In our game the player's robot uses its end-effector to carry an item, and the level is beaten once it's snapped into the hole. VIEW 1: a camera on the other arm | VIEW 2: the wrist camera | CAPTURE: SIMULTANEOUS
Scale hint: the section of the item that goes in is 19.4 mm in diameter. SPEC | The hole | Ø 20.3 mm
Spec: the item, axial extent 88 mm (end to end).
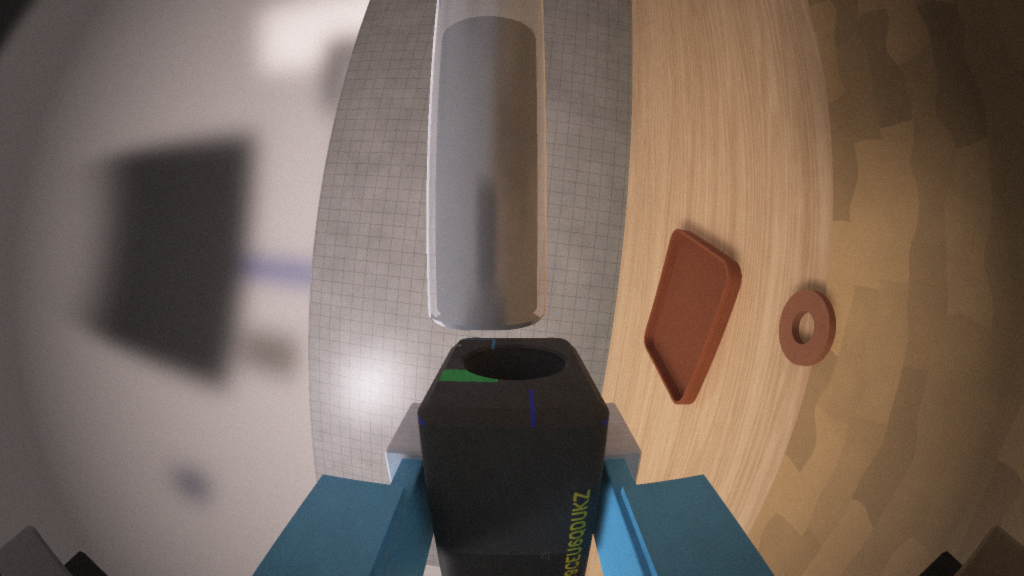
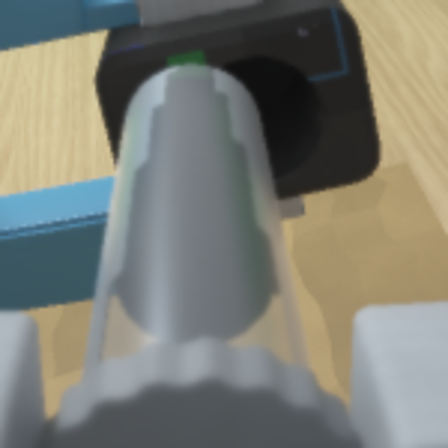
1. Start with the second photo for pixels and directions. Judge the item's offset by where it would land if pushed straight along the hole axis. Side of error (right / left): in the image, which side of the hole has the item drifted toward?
Left
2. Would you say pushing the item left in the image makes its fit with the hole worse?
Yes
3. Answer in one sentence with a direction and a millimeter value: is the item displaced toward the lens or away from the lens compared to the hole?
It is displaced 3.7 mm toward the lens.
